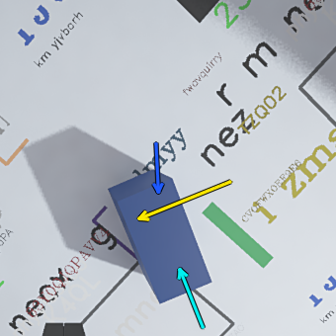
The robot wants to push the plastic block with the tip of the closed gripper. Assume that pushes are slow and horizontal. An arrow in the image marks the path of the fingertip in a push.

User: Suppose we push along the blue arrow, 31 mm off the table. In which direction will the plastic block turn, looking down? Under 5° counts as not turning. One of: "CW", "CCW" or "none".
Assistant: none
